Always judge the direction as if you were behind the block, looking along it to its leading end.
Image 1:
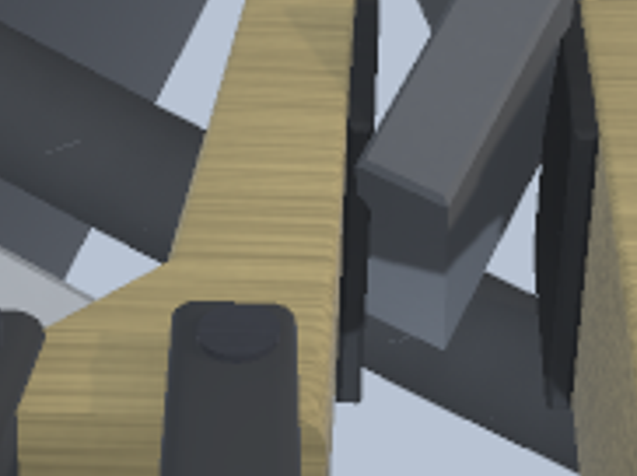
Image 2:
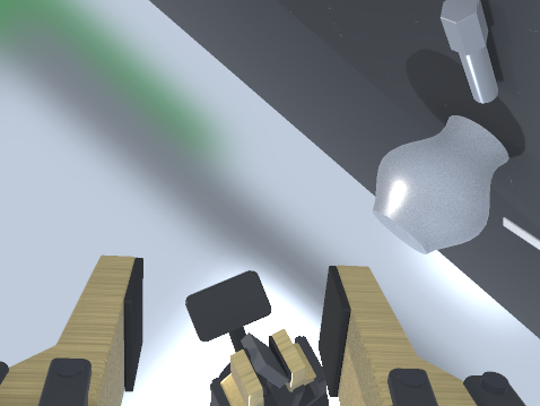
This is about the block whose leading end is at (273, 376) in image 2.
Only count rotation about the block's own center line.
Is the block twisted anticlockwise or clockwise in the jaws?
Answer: clockwise
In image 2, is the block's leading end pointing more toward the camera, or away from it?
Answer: toward
